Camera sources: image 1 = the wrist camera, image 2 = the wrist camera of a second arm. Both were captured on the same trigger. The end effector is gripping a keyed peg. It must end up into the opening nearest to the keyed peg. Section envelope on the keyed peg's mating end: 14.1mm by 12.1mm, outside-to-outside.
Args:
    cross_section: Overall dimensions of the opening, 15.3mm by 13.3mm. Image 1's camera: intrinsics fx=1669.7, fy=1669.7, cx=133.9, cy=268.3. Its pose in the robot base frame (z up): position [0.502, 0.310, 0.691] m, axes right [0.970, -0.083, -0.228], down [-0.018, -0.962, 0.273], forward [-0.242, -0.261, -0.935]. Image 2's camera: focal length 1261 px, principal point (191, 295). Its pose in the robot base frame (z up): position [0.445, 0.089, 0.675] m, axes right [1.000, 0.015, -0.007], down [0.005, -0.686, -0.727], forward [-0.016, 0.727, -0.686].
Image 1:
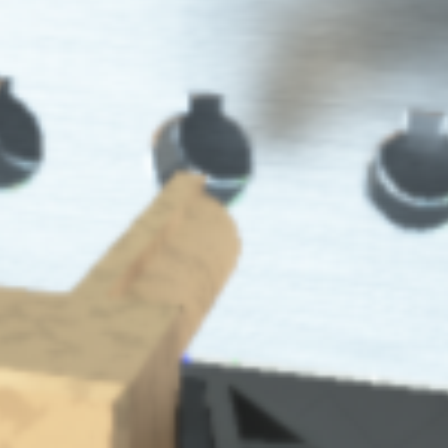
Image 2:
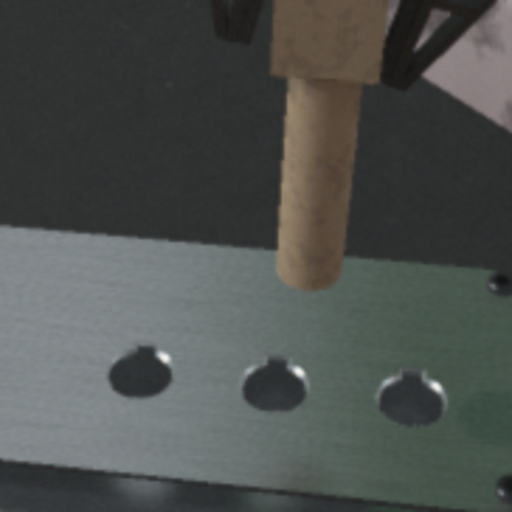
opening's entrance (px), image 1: (200, 162)
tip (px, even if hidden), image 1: (188, 242)
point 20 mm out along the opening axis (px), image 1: (168, 197)
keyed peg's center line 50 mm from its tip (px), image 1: (73, 396)
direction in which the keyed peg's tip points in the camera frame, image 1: [0.22, -0.27, 0.94]
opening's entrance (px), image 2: (274, 386)
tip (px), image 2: (308, 271)
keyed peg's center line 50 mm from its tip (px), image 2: (328, 41)
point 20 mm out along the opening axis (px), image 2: (278, 317)
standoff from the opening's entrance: 34.0 mm
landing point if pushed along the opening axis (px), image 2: (299, 393)
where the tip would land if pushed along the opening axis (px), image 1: (240, 174)
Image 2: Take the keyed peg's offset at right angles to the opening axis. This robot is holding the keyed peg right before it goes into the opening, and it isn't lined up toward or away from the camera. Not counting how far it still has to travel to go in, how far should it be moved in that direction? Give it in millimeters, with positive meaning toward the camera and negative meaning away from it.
-1.4 mm
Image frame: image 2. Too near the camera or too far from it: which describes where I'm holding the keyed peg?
Too near the camera.
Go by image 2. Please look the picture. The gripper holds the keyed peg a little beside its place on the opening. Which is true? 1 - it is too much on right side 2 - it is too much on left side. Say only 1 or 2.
1
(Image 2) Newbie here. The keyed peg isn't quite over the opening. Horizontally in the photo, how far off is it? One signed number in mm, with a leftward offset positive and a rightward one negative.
-5.3 mm
